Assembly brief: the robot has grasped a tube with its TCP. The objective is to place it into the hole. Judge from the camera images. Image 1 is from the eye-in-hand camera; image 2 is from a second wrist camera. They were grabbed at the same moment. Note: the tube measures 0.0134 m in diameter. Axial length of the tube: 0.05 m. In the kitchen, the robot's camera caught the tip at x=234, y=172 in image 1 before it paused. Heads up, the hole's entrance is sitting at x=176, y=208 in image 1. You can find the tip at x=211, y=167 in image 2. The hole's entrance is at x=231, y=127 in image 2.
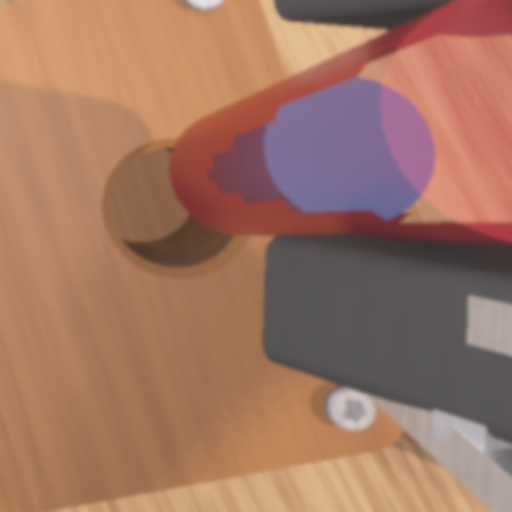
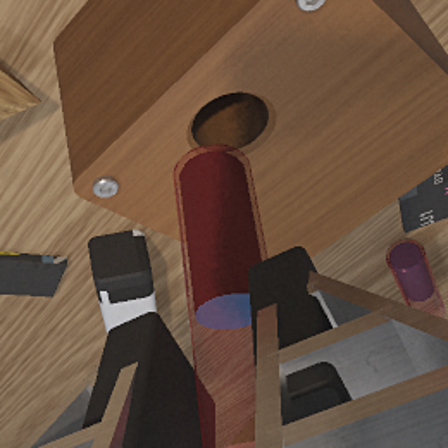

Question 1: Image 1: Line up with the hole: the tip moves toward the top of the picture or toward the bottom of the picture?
down

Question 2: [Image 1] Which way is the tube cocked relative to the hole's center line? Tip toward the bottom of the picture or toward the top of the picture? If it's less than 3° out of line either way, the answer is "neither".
down

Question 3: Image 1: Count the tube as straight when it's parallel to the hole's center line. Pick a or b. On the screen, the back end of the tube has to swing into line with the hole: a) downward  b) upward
a

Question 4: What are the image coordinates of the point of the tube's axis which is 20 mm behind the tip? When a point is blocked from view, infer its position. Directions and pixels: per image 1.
x=305, y=158

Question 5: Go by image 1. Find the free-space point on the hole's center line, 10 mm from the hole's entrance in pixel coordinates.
x=199, y=218

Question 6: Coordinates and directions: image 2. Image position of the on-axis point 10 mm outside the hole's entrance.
x=245, y=167

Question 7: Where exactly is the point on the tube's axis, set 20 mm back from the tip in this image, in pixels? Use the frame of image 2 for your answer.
x=225, y=265

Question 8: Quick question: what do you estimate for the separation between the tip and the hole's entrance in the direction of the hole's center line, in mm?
10 mm

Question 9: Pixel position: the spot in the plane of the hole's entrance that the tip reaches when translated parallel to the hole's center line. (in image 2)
x=199, y=129

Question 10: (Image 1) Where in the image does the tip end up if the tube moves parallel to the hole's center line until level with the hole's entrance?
x=209, y=167

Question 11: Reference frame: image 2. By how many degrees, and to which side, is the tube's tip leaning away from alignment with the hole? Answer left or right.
7 degrees, right

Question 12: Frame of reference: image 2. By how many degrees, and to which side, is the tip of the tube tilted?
7° to the right
